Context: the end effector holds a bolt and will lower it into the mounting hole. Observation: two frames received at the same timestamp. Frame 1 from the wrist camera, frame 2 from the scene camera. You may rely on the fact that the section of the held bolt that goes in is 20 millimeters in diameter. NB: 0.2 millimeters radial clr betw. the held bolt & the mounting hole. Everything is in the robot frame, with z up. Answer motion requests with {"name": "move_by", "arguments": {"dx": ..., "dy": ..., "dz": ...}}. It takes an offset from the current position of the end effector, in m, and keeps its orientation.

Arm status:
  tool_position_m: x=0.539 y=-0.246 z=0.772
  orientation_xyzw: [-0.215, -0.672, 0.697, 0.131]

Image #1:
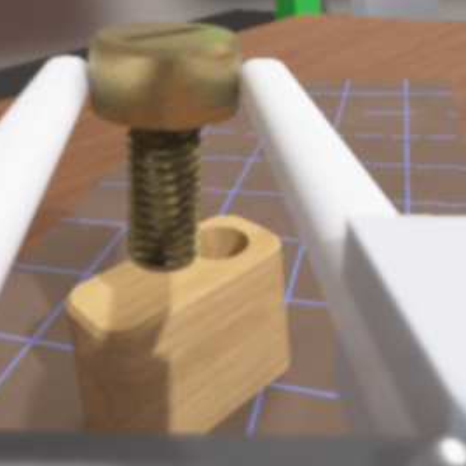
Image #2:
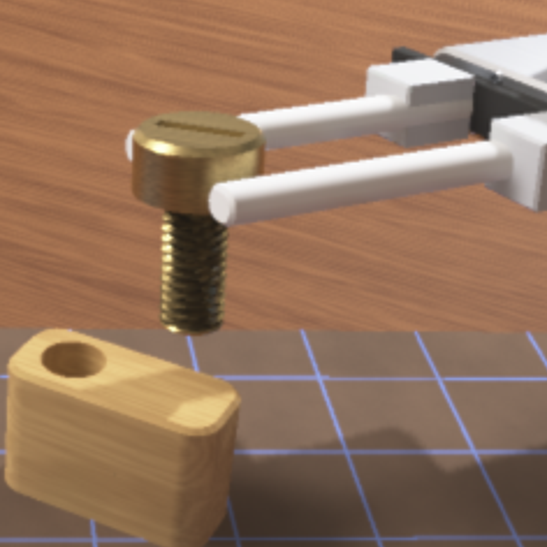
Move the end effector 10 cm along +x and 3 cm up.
{"name": "move_by", "arguments": {"dx": 0.100, "dy": 0.000, "dz": 0.030}}
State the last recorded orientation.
[-0.215, -0.672, 0.697, 0.131]
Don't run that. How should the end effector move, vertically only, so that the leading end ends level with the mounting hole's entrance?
{"name": "move_by", "arguments": {"dx": 0.000, "dy": 0.000, "dz": -0.016}}
